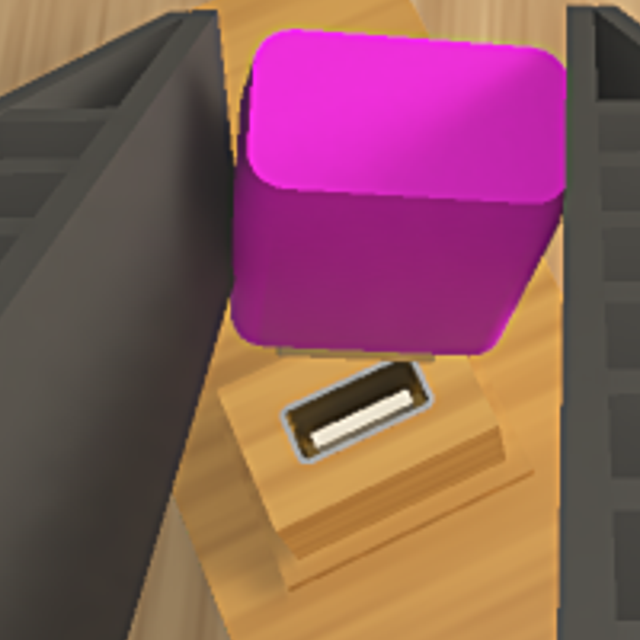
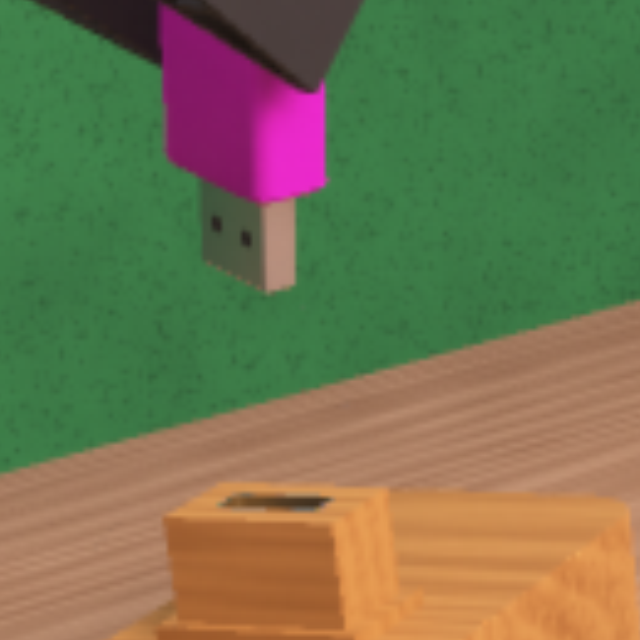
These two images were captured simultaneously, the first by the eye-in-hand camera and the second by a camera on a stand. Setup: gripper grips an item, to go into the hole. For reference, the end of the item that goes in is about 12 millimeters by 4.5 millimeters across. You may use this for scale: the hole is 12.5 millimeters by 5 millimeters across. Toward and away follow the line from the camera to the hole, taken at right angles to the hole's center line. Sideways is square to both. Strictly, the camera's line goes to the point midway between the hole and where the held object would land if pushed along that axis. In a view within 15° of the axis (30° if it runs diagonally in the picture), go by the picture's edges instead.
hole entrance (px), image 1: (357, 407)
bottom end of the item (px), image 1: (356, 332)
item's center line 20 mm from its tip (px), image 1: (379, 246)
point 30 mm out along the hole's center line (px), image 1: (306, 298)
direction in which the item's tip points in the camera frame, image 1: [-0.18, 0.37, 0.91]
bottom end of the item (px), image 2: (249, 274)
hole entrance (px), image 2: (275, 502)
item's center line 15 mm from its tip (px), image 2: (245, 148)
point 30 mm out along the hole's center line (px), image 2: (242, 251)
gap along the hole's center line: 2.8 cm
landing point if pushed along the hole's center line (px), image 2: (280, 511)
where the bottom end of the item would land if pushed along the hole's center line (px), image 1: (396, 429)

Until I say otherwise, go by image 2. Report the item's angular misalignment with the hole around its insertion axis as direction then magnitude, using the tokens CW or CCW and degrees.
CW 26

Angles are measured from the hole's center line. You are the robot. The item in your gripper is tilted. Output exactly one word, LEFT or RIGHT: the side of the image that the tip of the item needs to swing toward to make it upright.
RIGHT

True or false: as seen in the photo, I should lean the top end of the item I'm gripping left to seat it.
True

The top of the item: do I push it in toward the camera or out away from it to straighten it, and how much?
Out away from the camera, 10 degrees

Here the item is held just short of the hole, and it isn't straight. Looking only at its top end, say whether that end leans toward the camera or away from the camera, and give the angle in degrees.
Toward the camera, 10°

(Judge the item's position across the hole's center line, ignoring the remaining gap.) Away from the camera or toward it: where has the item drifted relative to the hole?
Toward it

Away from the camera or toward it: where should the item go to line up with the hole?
Away from it

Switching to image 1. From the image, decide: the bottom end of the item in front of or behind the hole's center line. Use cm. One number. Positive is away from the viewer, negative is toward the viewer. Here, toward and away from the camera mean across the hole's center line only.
-0.3

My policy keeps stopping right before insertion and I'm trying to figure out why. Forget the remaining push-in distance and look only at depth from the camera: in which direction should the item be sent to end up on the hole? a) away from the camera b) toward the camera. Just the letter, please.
a
